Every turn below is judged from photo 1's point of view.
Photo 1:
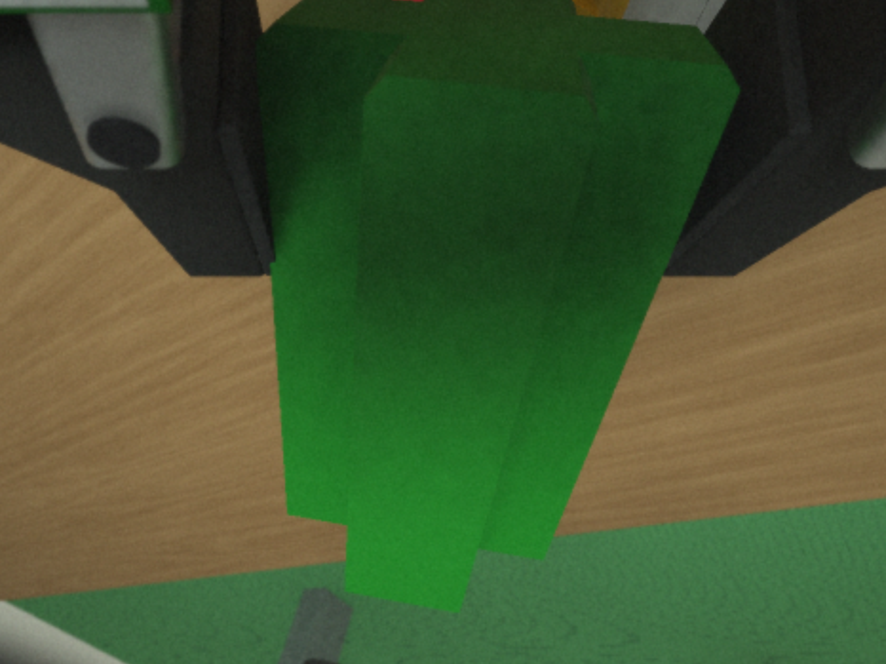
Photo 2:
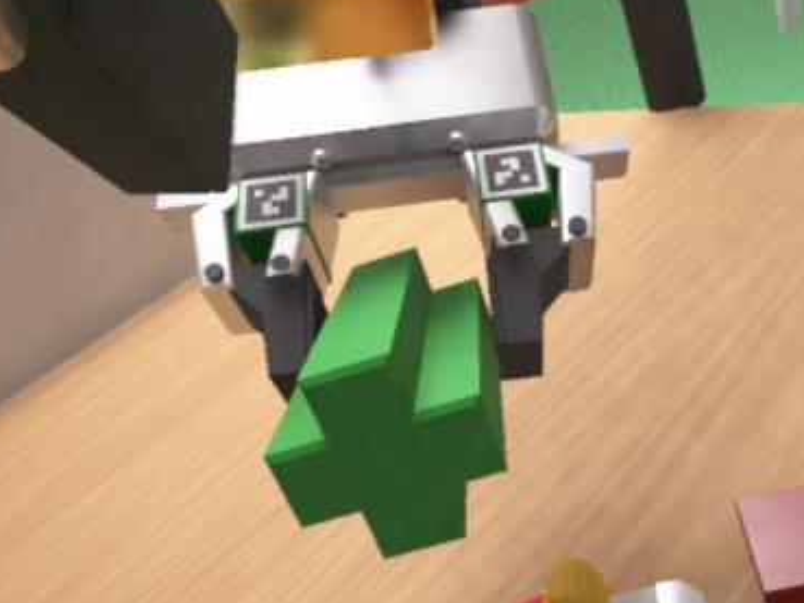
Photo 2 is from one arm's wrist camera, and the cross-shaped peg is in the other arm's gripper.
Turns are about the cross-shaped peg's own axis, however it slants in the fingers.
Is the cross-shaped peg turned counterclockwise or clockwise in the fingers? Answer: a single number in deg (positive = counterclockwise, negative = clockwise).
-10.9
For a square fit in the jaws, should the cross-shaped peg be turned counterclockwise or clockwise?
Counterclockwise
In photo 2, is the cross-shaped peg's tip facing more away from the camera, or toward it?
Toward
